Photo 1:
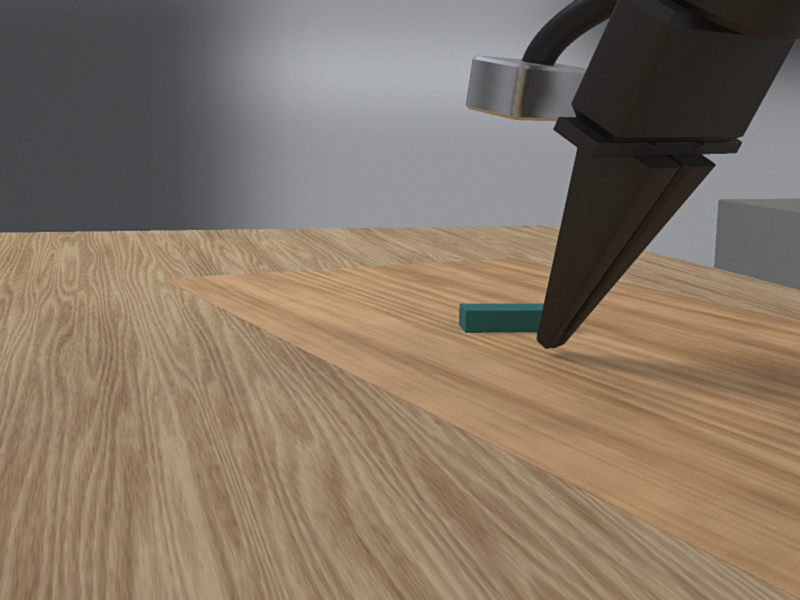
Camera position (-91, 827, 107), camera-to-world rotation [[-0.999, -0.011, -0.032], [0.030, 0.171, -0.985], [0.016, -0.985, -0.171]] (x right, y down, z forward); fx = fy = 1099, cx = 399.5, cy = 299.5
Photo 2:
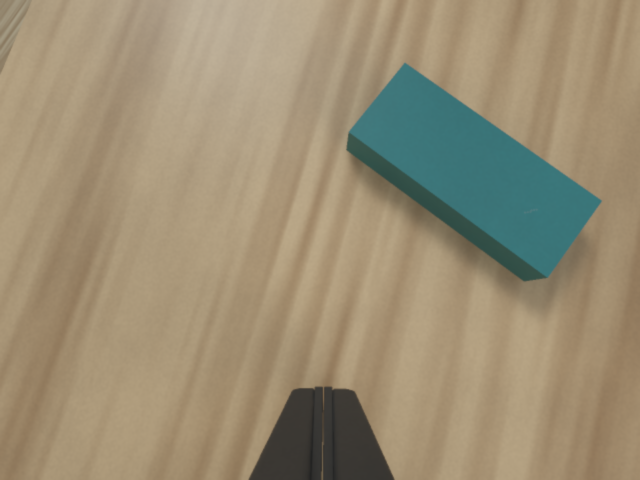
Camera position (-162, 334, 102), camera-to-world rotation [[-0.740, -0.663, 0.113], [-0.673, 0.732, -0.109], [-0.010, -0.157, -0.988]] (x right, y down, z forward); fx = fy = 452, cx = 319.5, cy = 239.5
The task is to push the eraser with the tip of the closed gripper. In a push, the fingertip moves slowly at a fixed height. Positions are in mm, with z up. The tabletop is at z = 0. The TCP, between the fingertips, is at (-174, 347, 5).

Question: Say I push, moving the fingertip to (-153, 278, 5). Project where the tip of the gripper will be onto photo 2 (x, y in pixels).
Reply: (455, 102)

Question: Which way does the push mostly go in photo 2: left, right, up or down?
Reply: up

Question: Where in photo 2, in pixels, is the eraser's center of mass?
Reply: (465, 173)

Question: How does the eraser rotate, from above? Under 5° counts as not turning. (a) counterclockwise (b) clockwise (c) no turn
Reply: b
